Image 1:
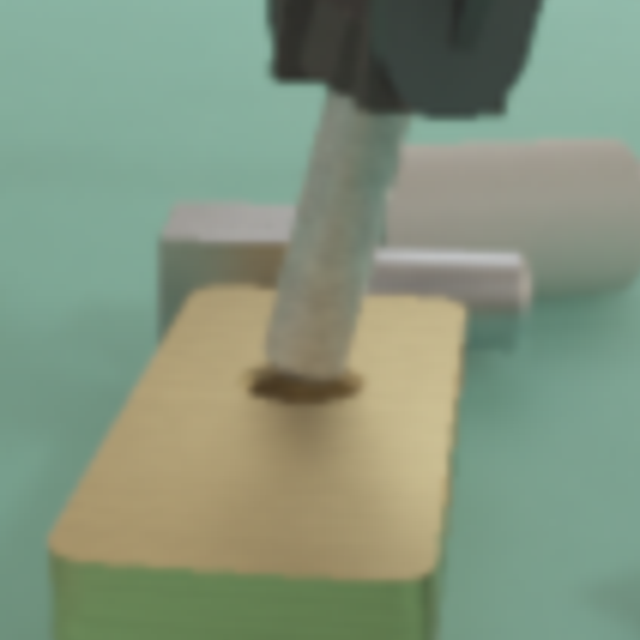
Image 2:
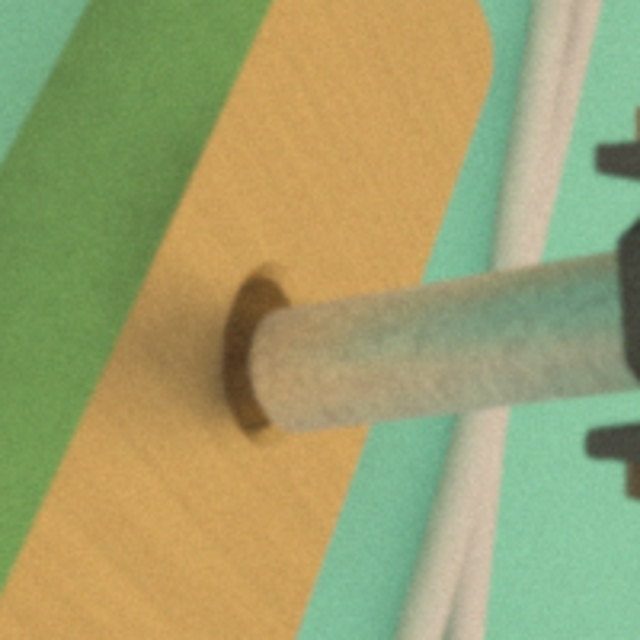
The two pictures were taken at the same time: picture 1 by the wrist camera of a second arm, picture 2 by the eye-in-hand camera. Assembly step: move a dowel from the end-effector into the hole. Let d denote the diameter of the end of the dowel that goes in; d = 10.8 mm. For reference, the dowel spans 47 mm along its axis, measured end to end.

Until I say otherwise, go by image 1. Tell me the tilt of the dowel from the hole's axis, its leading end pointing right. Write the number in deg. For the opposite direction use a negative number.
-12

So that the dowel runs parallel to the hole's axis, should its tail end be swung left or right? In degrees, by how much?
12° left

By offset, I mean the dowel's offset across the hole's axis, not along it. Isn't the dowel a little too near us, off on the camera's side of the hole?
No

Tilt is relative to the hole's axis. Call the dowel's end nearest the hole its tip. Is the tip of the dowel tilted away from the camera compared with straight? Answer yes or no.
yes

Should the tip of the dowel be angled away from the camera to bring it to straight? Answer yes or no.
no

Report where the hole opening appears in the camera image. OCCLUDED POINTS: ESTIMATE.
(301, 382)

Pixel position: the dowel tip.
(301, 370)

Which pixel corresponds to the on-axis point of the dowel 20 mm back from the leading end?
(338, 223)

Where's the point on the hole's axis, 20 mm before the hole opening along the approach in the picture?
(305, 227)

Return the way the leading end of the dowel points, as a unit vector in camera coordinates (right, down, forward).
[-0.28, 0.90, 0.32]

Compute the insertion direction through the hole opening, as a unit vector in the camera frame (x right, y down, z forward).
[-0.07, 0.95, 0.30]

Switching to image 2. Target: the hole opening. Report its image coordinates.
(271, 354)

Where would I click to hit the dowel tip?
(276, 373)

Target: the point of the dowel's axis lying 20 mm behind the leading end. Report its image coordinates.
(468, 344)

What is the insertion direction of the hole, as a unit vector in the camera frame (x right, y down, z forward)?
[-0.91, -0.04, 0.42]

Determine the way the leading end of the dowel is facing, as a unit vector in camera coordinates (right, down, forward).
[-0.83, 0.12, 0.55]

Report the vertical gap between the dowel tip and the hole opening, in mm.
1.0

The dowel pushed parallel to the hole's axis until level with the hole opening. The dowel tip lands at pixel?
(266, 372)

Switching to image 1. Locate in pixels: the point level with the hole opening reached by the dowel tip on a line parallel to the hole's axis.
(301, 377)

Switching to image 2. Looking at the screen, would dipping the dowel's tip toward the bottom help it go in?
No

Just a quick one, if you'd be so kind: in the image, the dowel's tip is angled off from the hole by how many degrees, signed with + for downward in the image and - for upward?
+9°

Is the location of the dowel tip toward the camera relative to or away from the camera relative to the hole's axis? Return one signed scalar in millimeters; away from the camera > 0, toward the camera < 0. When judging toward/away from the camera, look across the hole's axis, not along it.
-0.8
